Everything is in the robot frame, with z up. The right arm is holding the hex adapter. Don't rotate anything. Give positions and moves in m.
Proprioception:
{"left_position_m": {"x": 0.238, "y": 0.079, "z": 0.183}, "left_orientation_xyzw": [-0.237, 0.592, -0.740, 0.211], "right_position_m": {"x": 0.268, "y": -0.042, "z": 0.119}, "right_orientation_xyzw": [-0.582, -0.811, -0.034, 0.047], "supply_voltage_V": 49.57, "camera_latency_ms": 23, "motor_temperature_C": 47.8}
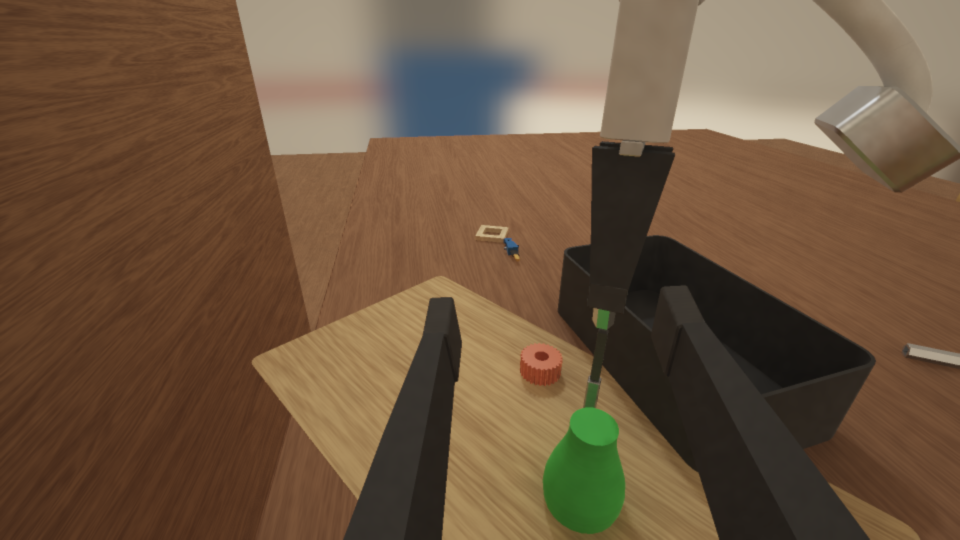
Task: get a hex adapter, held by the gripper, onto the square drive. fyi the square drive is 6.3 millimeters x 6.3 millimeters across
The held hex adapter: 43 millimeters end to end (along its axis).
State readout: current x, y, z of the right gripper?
{"x": 0.268, "y": -0.042, "z": 0.119}
